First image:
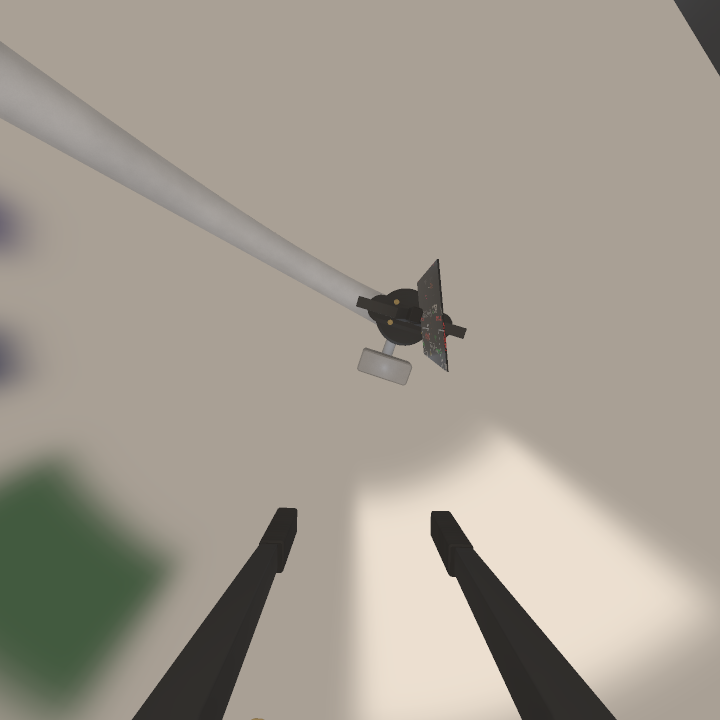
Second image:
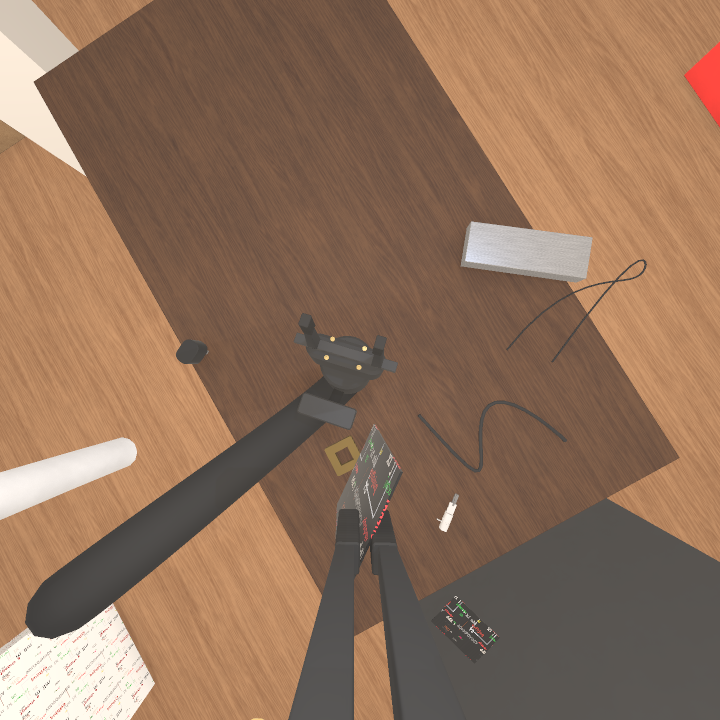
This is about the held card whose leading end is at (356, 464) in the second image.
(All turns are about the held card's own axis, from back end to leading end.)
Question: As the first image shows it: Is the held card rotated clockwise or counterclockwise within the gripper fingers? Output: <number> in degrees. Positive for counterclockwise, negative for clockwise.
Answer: 24

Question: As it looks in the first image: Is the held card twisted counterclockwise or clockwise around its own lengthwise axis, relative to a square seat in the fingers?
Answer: Counterclockwise
